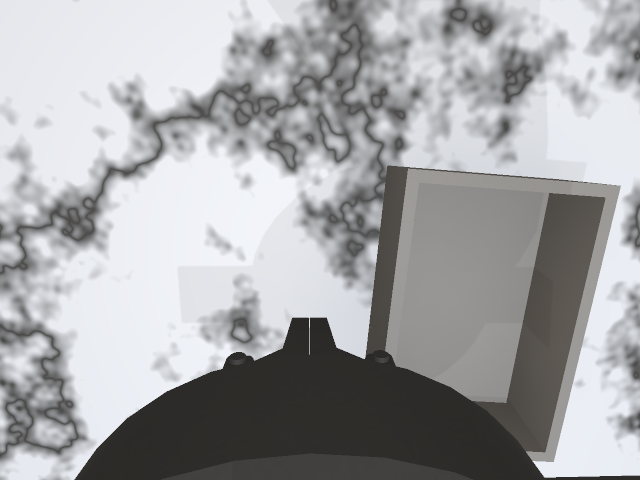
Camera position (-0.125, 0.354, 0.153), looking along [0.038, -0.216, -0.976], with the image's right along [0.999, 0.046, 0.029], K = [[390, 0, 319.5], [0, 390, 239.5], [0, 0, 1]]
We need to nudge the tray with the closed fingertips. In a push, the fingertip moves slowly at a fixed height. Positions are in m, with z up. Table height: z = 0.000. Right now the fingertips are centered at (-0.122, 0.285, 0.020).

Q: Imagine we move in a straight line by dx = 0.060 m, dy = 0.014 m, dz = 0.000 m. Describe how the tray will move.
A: It slides along with almost no turn.
